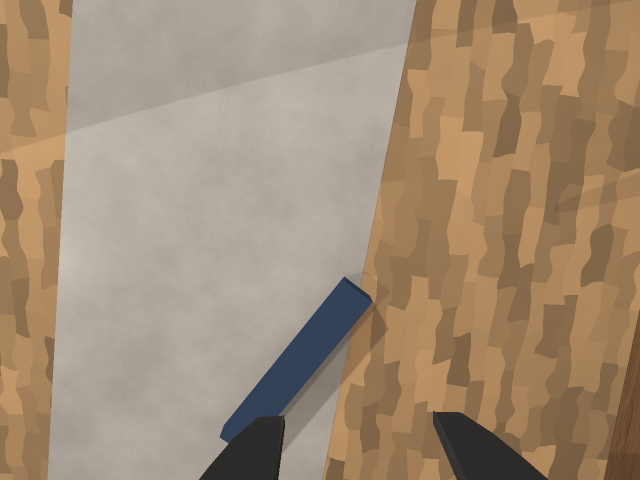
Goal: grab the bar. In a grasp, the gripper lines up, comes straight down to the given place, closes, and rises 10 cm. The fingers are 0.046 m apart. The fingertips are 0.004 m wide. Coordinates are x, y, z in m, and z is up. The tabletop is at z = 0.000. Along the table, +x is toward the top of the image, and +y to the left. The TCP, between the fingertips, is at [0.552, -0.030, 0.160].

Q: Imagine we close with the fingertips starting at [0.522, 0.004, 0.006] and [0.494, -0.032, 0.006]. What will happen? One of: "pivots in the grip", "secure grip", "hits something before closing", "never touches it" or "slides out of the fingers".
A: secure grip
